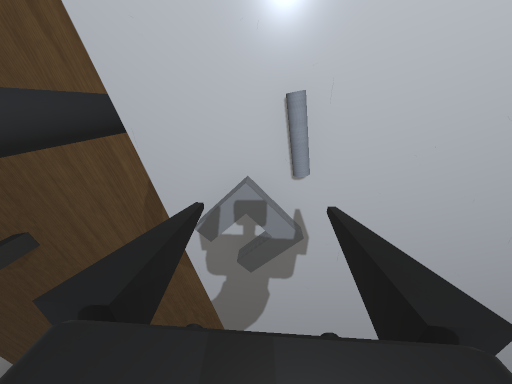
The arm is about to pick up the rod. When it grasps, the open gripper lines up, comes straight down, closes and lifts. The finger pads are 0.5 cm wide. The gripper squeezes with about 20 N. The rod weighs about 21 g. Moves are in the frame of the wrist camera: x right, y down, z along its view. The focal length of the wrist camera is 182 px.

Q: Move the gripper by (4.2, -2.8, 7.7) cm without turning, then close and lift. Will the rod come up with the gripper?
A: No

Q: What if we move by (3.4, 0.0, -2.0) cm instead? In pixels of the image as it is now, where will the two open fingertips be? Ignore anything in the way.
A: (248, 207) and (396, 212)

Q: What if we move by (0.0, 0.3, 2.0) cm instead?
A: (210, 206) and (317, 210)
